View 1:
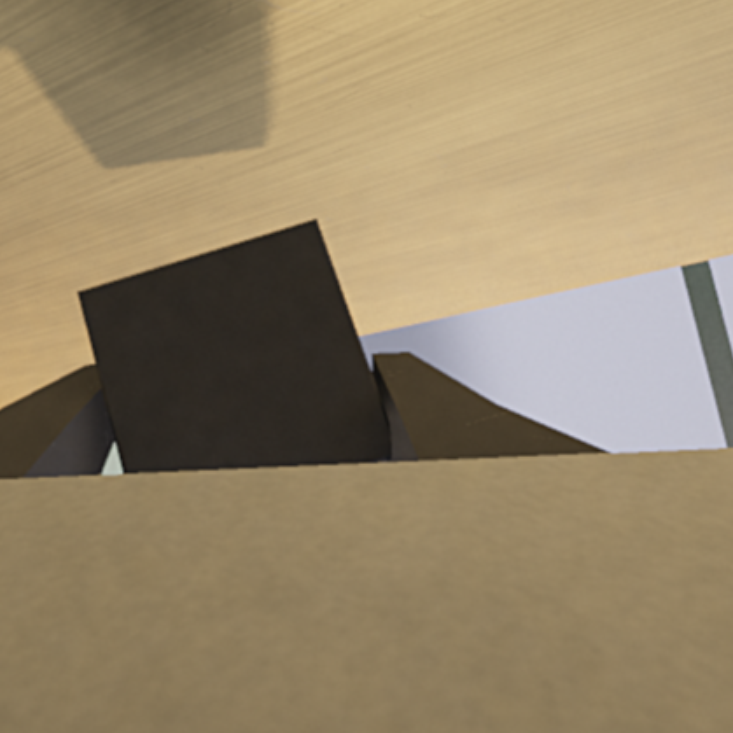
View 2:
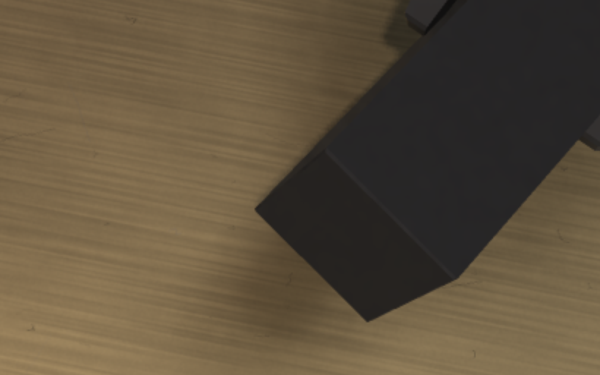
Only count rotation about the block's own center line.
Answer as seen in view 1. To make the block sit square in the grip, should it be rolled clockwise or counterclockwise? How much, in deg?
clockwise, 16°
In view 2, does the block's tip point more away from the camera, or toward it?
toward
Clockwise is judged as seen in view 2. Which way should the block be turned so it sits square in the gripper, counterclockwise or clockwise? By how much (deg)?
counterclockwise, 16°
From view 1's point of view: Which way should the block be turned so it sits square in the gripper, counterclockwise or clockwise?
clockwise
